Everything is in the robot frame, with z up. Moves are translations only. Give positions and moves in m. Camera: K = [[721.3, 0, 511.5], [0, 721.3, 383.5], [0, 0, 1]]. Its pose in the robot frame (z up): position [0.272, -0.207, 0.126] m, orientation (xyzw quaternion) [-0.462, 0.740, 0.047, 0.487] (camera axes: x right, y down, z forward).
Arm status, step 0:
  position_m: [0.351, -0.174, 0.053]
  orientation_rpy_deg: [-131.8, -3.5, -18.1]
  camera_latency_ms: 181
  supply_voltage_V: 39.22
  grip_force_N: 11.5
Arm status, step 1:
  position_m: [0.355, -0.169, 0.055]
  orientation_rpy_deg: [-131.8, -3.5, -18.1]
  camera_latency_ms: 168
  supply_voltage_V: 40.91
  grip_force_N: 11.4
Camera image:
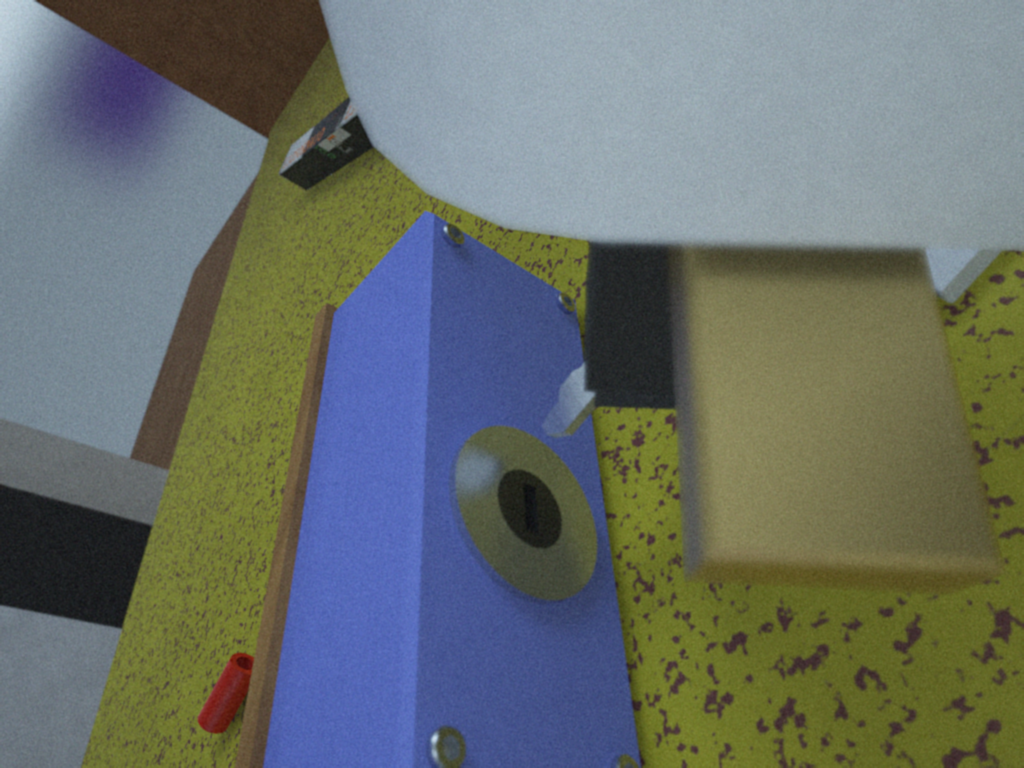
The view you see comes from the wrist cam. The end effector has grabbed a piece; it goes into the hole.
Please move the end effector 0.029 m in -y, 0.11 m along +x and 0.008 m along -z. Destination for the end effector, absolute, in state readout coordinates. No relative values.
[0.465, -0.198, 0.047]
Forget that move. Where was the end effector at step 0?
[0.351, -0.174, 0.053]
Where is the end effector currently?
[0.355, -0.169, 0.055]
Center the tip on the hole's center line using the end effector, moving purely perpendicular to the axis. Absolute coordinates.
[0.344, -0.168, 0.054]
